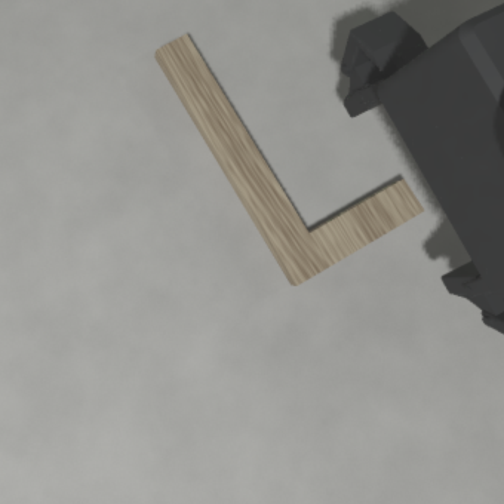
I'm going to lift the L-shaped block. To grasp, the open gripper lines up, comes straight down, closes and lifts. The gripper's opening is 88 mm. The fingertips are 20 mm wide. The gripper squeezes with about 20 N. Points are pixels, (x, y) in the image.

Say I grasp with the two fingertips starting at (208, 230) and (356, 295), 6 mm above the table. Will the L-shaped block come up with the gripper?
No.
